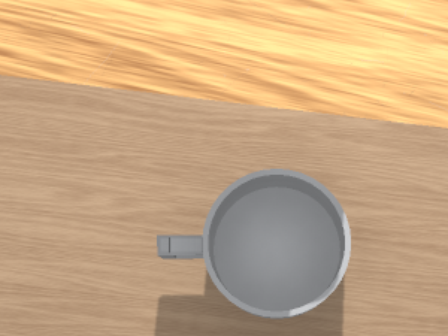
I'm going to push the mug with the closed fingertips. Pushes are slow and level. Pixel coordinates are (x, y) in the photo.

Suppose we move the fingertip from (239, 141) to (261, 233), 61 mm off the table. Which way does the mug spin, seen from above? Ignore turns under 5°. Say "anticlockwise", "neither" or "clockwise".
neither
